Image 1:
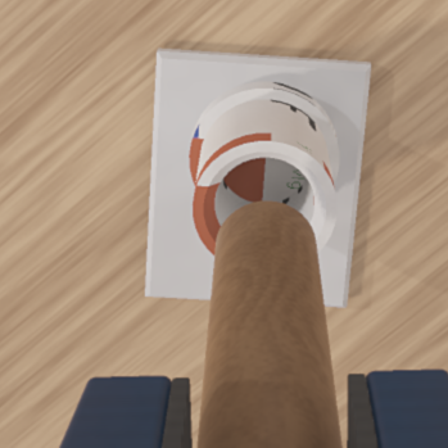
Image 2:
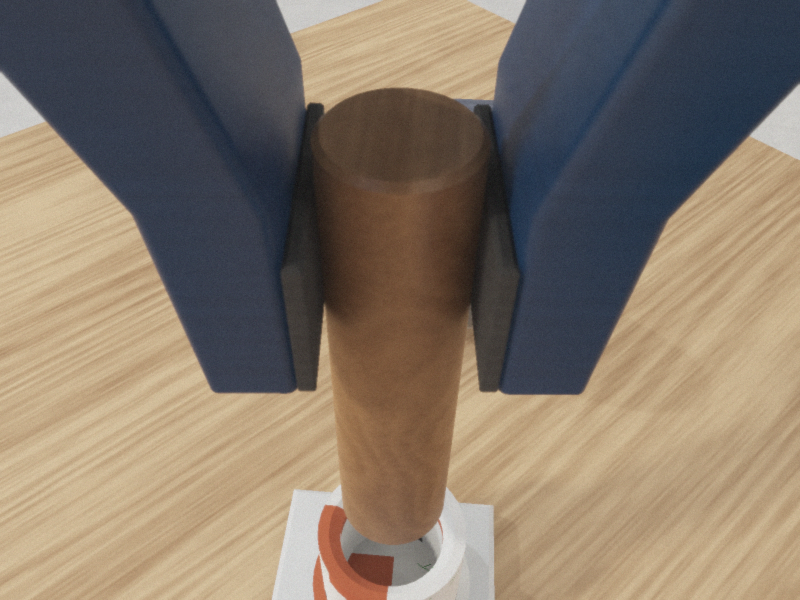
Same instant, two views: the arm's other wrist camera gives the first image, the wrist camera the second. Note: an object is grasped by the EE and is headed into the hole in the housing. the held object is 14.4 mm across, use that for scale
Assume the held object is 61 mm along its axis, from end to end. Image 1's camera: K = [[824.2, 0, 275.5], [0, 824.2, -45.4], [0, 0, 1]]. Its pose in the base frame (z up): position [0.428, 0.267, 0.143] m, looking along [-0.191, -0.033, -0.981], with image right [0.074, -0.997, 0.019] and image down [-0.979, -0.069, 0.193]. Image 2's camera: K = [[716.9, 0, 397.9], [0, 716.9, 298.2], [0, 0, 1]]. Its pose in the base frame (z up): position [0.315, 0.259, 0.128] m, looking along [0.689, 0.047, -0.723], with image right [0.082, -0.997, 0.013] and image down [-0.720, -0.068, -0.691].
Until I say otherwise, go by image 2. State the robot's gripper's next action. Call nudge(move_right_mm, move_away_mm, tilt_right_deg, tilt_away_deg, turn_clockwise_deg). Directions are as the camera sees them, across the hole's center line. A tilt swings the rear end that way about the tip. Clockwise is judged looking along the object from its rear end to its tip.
nudge(-0.1, 0.1, 0, 1, 0)
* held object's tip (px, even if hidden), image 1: (266, 244)
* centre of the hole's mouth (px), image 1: (264, 209)
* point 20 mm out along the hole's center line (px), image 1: (265, 284)
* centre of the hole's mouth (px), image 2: (392, 530)
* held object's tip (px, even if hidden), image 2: (393, 497)
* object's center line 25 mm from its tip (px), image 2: (395, 394)
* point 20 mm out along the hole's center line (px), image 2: (393, 460)
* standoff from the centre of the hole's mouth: 10.2 mm
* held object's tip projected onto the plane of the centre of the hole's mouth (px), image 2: (392, 530)
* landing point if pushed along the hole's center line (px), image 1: (265, 209)
